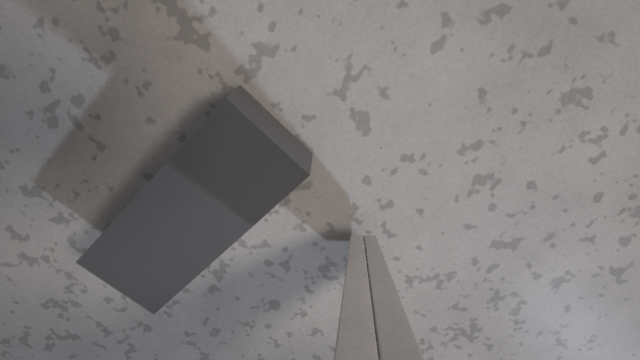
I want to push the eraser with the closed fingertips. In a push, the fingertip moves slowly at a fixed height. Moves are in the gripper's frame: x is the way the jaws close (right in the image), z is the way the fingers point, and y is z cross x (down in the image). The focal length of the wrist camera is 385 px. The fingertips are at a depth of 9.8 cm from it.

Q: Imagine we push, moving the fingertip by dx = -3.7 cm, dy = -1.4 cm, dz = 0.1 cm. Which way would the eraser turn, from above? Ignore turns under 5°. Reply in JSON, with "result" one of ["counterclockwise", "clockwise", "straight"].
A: {"result": "counterclockwise"}

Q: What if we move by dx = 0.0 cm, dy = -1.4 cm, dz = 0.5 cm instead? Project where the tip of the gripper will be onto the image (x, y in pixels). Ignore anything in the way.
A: [364, 193]
